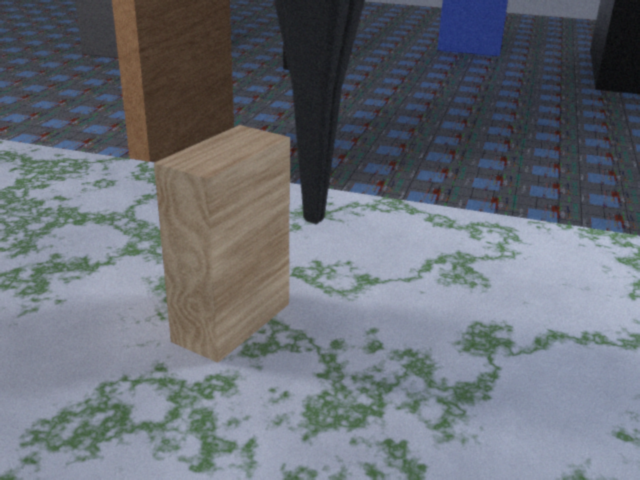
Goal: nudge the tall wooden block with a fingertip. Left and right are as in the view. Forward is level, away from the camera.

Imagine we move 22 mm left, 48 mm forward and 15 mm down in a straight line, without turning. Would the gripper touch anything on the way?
Yes
